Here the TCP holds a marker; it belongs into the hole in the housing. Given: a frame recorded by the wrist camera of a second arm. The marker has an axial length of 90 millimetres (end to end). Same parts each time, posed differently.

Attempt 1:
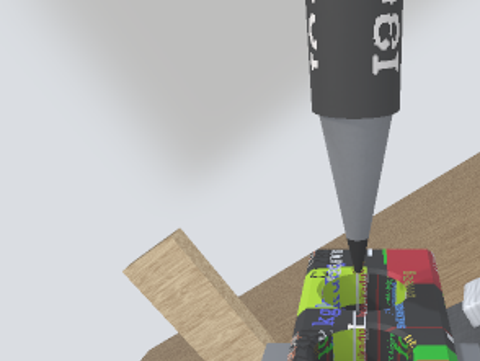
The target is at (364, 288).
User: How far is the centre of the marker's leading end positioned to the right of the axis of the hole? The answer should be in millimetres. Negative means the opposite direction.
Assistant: -1.5
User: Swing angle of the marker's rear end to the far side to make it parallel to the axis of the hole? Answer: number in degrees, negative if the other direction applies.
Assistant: 0
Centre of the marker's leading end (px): (358, 271)
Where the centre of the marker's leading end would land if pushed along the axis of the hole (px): (358, 289)

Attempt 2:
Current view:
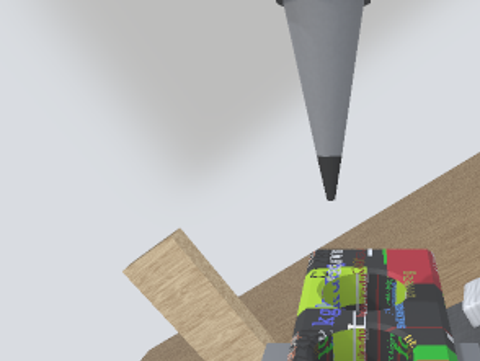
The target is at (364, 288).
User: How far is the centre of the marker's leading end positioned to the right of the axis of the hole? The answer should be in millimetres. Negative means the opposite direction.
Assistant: -7.3
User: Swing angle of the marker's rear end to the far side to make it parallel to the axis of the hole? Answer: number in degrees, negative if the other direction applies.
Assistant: -11
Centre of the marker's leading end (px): (331, 200)
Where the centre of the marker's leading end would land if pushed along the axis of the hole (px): (335, 295)

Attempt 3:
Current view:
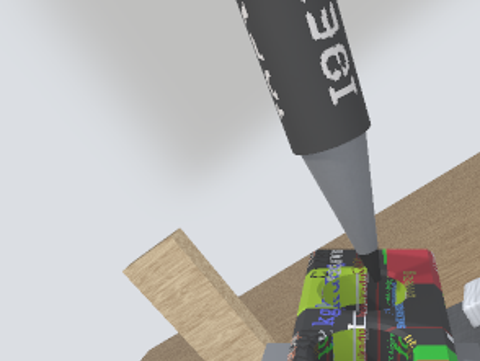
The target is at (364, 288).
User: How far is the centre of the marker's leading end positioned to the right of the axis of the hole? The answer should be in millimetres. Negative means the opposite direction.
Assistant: 3.5
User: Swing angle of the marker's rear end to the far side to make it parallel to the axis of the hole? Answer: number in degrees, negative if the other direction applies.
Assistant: 2
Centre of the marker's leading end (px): (377, 280)
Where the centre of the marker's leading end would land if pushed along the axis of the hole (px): (377, 282)

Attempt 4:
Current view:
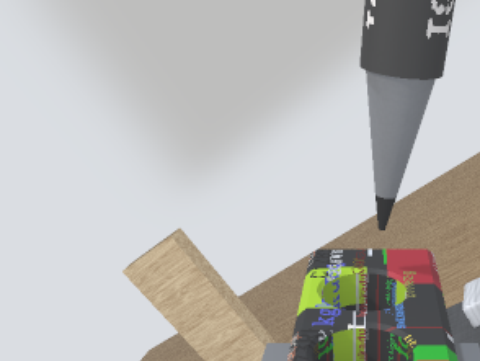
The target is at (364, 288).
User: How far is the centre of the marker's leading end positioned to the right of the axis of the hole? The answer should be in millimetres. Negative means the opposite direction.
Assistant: 4.4
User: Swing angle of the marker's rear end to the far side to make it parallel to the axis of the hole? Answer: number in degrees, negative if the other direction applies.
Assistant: 2
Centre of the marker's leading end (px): (381, 229)
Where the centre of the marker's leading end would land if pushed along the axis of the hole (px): (381, 267)

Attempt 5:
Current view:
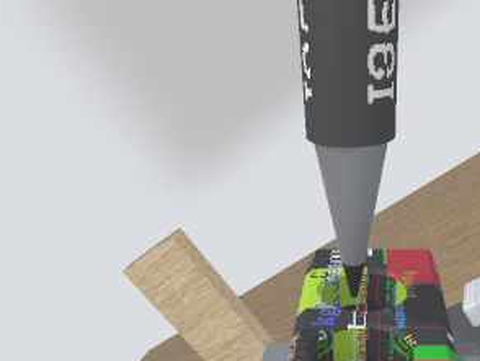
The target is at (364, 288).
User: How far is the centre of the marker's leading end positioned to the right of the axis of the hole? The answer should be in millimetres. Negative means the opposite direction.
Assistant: -2.5
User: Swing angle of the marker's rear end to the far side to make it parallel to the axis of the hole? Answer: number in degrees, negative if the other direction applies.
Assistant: 0
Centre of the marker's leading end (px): (354, 295)
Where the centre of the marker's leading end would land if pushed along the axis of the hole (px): (354, 299)
